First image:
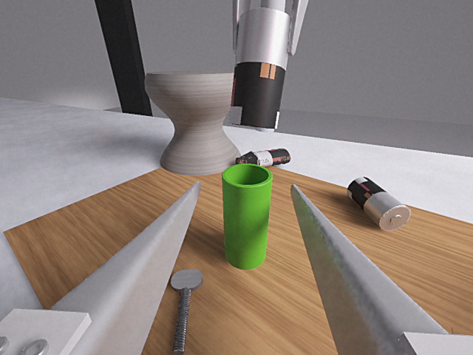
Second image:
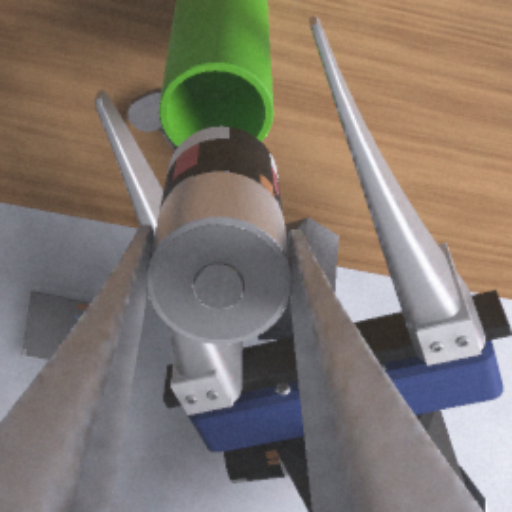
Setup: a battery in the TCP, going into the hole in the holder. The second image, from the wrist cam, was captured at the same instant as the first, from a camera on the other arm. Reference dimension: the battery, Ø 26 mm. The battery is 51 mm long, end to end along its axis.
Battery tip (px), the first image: (252, 126)
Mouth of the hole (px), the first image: (246, 174)
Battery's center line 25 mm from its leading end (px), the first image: (258, 77)
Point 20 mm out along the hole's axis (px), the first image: (247, 142)
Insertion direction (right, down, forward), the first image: [0.00, 0.88, 0.47]
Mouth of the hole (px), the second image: (215, 114)
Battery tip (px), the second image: (222, 178)
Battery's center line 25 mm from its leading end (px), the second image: (220, 223)
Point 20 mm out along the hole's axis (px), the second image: (213, 158)
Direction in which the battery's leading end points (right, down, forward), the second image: [0.05, -0.41, 0.91]
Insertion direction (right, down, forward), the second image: [0.06, -0.64, 0.77]
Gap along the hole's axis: 0.0291 m
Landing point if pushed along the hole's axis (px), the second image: (224, 112)
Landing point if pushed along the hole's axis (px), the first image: (250, 174)
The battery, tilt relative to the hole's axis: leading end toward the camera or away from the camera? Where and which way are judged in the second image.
Away
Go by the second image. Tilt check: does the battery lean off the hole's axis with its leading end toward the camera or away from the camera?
Away
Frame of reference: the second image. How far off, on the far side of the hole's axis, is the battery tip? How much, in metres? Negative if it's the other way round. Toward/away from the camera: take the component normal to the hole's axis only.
-0.0008
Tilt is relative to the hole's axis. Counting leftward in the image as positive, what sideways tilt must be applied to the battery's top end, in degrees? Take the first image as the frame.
6°
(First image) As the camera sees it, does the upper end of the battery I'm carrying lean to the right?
Yes
